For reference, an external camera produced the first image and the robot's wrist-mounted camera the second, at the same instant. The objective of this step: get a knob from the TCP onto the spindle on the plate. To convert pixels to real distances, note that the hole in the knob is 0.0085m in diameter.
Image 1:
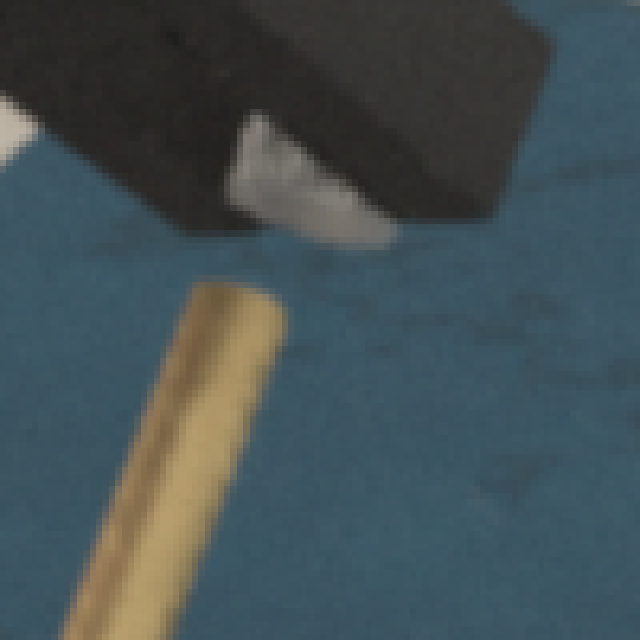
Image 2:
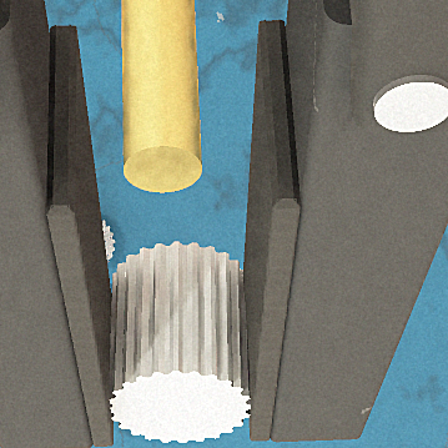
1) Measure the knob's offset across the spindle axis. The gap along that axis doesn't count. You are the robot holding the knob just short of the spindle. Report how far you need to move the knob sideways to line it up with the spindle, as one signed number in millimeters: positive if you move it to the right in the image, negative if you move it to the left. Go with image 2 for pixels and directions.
-1.4 mm
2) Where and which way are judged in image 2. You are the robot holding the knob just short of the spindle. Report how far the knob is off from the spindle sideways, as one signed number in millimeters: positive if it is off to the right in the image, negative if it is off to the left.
+1.4 mm
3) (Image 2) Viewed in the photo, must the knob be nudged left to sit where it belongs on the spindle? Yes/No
Yes
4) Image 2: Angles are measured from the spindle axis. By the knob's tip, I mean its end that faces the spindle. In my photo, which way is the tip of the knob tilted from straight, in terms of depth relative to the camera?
Away from the camera
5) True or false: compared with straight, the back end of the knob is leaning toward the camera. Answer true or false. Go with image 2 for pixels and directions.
true
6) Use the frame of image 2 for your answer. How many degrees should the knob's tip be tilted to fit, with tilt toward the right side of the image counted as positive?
-2°
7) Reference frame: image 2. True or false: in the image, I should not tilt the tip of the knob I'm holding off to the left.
False
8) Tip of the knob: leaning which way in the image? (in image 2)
Right
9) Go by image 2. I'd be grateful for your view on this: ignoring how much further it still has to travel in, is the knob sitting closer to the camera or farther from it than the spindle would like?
farther
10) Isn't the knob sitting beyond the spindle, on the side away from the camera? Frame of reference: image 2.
Yes
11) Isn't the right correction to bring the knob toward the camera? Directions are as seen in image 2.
Yes
